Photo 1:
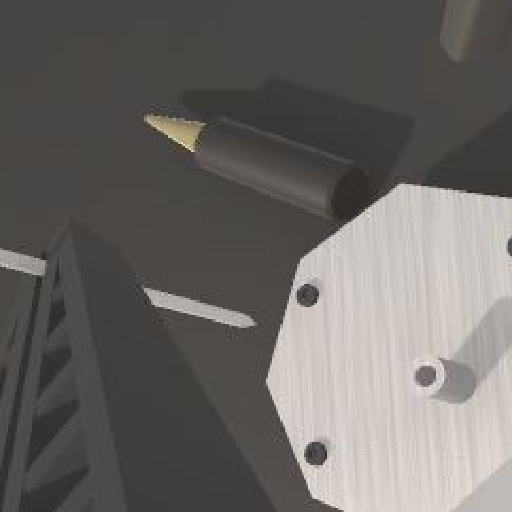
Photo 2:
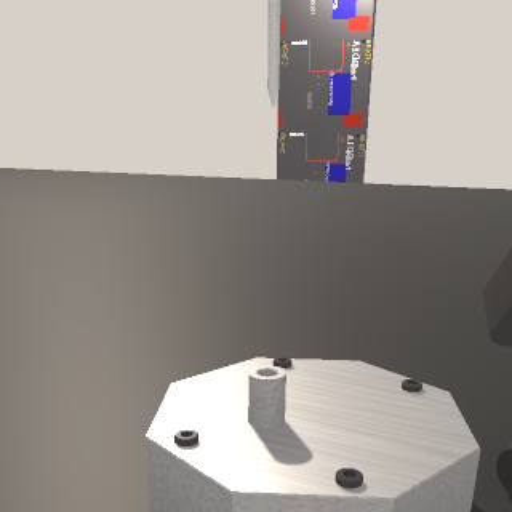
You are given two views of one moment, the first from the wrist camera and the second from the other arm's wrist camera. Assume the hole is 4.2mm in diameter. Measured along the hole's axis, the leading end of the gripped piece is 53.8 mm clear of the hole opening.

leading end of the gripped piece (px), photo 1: (255, 323)
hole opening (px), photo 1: (425, 375)
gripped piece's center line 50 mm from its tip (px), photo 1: (21, 262)
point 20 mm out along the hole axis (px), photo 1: (367, 359)
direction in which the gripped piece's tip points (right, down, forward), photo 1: [0.73, 0.19, 0.65]
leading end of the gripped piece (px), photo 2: (273, 107)
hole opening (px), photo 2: (267, 372)
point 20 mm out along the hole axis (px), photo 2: (268, 283)
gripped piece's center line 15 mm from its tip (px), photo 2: (274, 15)
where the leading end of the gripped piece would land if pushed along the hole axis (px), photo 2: (268, 374)
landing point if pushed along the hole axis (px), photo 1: (428, 370)
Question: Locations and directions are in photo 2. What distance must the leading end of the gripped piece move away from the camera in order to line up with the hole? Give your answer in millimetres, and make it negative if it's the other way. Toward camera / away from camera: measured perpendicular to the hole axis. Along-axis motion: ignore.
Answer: 1.1
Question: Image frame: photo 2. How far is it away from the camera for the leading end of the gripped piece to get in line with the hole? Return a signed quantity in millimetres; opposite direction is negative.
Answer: 1.1
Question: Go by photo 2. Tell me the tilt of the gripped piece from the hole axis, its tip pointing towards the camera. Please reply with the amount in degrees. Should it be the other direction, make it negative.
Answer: 0
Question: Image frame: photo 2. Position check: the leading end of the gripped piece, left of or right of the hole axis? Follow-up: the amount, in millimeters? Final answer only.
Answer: right, 0.3 mm
